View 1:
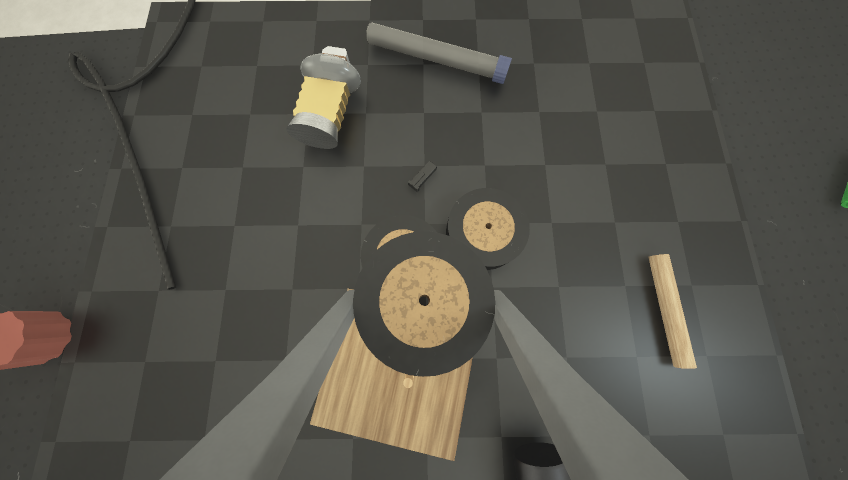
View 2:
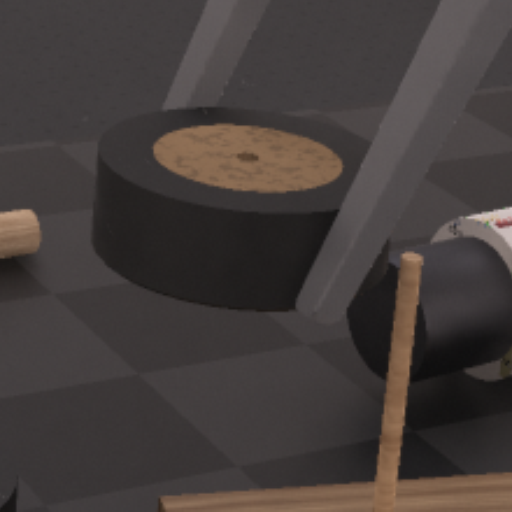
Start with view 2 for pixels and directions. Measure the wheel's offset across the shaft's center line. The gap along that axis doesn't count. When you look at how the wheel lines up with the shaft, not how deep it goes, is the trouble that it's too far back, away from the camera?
No
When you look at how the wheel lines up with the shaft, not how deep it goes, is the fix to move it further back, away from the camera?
Yes
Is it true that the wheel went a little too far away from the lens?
No
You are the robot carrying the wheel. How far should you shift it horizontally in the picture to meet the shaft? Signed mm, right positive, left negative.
+29.3 mm
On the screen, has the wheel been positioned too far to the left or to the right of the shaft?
It has been positioned too far to the left.
